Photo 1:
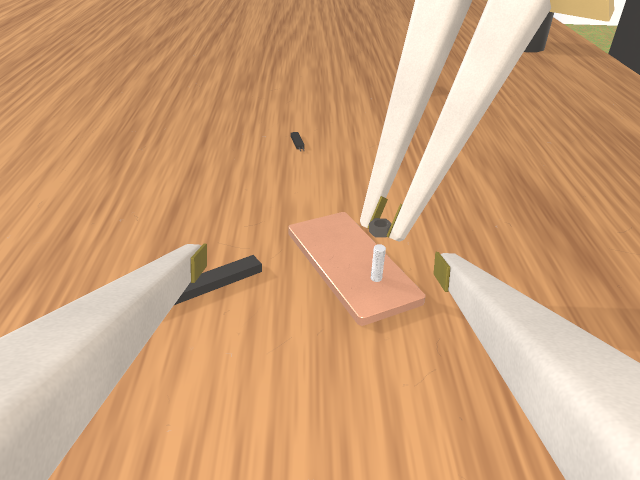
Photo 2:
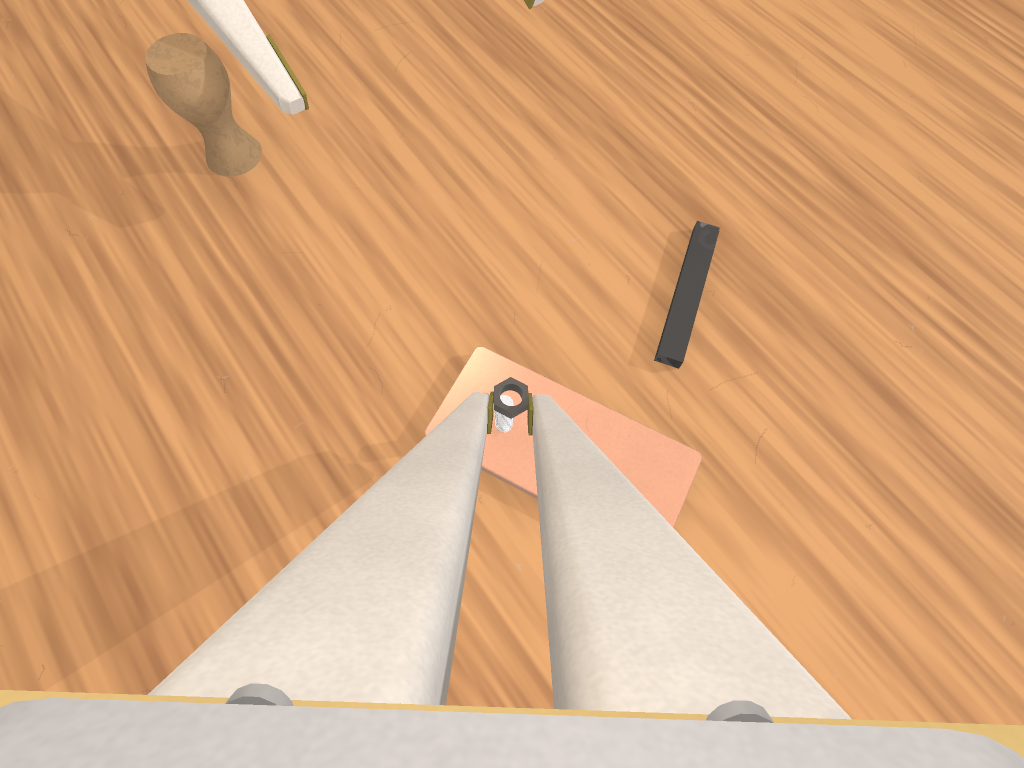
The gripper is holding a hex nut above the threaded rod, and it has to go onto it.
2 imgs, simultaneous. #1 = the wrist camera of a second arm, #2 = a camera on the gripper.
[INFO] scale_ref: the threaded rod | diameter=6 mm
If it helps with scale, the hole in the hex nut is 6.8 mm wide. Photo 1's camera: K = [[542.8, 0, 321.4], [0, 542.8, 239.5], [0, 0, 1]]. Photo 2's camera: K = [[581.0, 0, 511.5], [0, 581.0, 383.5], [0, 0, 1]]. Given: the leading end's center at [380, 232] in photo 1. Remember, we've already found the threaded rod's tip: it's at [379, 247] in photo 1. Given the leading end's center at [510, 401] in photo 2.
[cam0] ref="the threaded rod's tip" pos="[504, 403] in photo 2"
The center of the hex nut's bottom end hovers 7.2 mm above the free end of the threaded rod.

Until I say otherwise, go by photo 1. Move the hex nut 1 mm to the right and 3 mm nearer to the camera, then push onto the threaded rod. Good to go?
Not yet. Swing the hex nut's top 2° to the right, pivoting on its leading end. Then make that move, and slide it straight on.
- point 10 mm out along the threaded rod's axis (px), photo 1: [381, 230]
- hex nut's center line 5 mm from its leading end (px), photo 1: [380, 223]
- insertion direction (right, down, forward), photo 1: [-0.03, 0.81, 0.58]
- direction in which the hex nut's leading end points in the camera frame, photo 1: [0.01, 0.83, 0.55]
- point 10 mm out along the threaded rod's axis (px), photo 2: [504, 391]
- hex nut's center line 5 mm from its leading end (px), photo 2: [511, 395]
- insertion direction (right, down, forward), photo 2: [-0.01, 0.38, 0.92]
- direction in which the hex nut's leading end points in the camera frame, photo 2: [-0.07, 0.38, 0.92]
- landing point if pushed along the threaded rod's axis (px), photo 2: [510, 409]
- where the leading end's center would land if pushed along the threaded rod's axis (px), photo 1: [378, 244]
